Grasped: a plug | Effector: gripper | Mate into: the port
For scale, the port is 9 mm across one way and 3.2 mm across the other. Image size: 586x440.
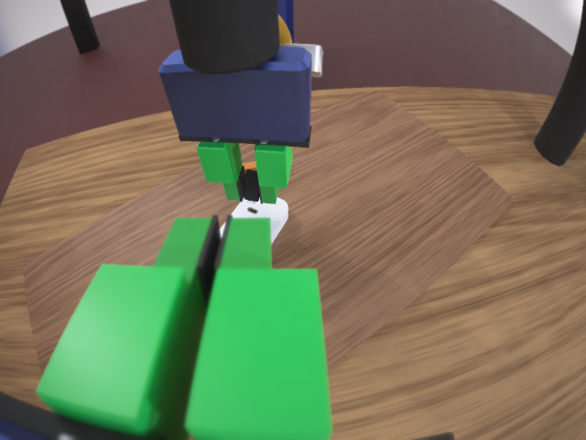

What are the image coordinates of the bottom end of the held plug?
[251, 202]
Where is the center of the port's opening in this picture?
[252, 210]
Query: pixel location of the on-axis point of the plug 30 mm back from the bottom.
[253, 179]
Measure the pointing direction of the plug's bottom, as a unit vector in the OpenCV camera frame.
[-0.13, 0.58, 0.81]
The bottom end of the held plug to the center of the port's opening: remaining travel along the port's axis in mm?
10.2 mm
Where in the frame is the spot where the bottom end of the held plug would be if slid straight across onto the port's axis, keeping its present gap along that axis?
[251, 203]
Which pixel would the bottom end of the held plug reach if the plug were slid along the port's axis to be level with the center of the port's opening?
[252, 209]
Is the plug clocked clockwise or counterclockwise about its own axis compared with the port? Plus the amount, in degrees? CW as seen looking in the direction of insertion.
Unclear from this view: somewhere between 3° counterclockwise and 36° counterclockwise. A closer look or another angle would help.
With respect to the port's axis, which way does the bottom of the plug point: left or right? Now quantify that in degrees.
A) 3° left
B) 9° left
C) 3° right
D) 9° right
B
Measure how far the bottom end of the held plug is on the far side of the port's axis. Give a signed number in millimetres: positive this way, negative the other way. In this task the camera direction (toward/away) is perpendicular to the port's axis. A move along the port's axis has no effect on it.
1.6
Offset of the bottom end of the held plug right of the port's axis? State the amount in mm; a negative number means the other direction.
0.6
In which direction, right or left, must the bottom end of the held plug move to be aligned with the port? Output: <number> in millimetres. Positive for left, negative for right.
0.6
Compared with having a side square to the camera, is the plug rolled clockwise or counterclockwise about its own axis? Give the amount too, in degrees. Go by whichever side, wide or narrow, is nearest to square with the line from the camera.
Hard to tell from this view: somewhere between 14° clockwise and 19° counterclockwise. A closer look or another angle would help.
